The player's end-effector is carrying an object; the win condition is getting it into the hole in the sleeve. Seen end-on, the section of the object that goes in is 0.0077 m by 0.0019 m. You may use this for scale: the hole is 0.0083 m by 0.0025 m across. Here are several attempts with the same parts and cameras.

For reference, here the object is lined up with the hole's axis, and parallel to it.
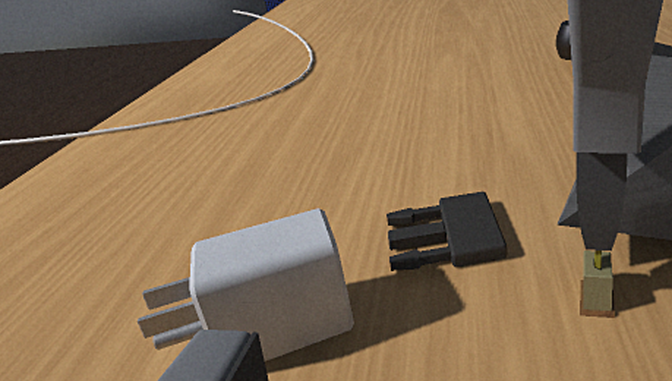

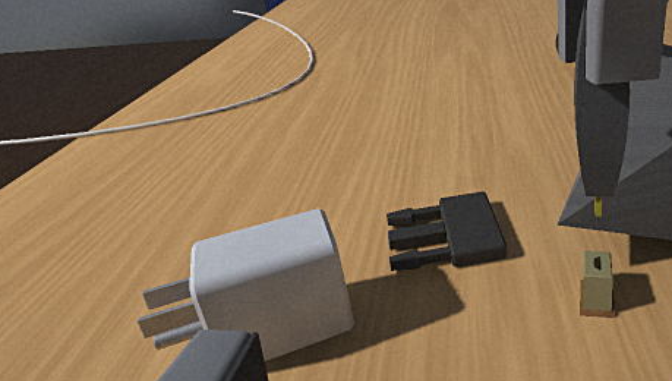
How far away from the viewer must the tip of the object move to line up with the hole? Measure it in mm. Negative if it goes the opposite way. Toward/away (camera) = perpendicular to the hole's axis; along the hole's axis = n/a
+1.8

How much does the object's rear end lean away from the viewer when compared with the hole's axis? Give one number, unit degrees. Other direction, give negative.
+2

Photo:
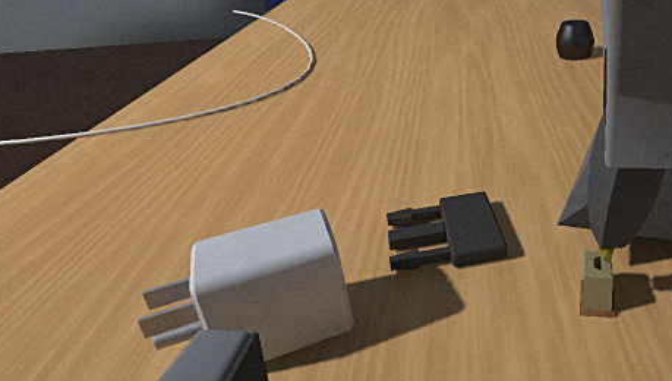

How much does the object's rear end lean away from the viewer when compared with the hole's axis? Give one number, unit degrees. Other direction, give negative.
-13

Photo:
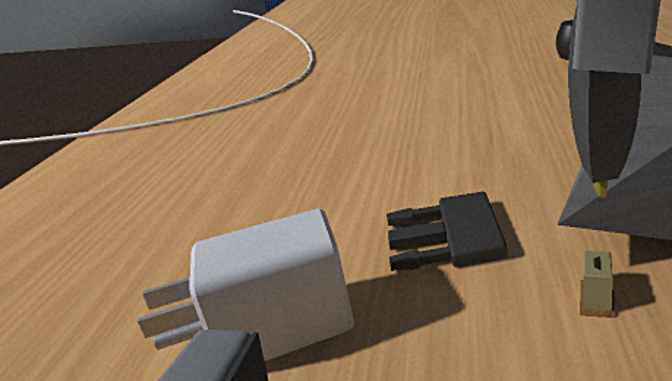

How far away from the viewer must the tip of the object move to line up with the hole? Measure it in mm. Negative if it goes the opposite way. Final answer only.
0.0

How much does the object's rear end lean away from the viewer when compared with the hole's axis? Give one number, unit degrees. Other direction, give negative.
-11

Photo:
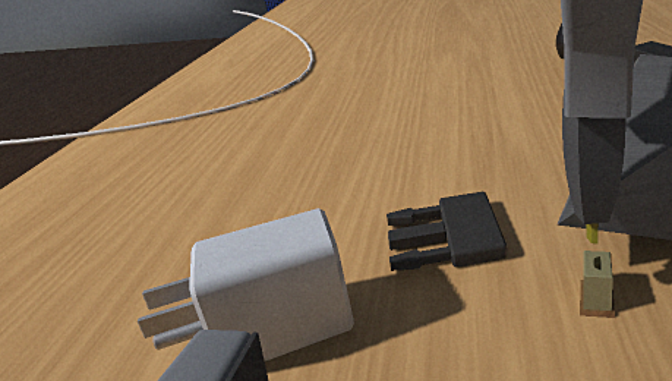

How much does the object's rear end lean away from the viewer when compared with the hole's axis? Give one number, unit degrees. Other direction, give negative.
+8

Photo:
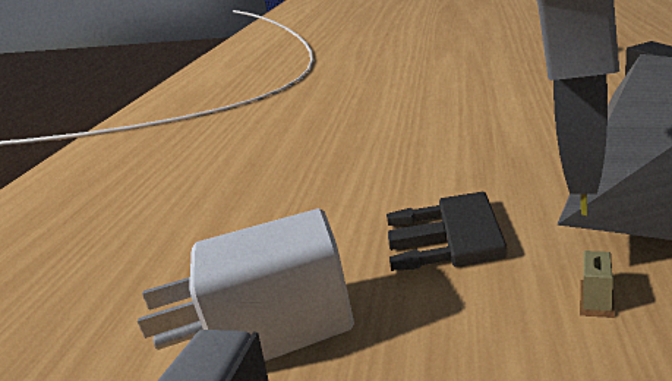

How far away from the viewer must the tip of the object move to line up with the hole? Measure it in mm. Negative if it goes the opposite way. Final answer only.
+5.6

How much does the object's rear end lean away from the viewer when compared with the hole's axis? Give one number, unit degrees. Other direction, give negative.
+4
